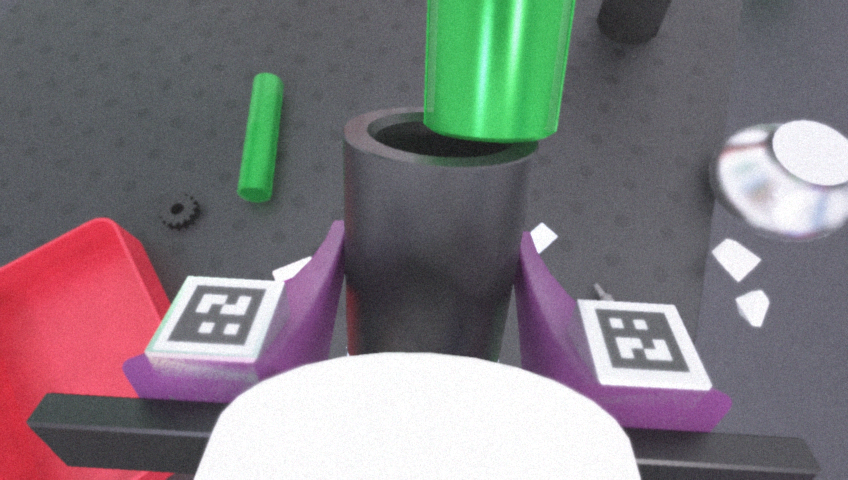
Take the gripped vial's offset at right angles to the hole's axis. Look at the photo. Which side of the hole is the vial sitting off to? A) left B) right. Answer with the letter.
B

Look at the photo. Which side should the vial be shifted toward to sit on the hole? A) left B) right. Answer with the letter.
A

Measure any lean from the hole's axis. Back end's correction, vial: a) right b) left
a

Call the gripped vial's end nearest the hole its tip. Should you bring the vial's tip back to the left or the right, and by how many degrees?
The left, 2°

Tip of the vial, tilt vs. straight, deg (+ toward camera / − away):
5°

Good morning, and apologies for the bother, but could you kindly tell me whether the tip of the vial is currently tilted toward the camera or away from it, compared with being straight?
Toward

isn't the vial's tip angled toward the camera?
yes
